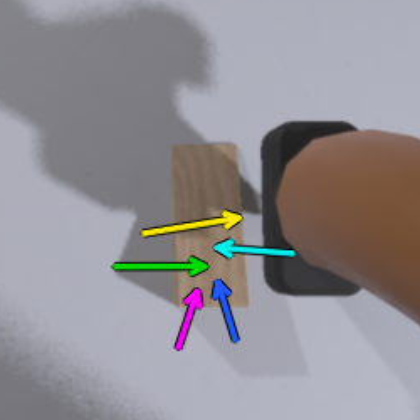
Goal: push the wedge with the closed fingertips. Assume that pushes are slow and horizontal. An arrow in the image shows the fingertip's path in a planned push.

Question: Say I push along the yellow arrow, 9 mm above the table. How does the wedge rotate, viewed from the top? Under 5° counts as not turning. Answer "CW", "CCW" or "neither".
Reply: CW

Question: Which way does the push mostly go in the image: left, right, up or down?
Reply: right

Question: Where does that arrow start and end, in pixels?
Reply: From [144, 233] to [238, 217]
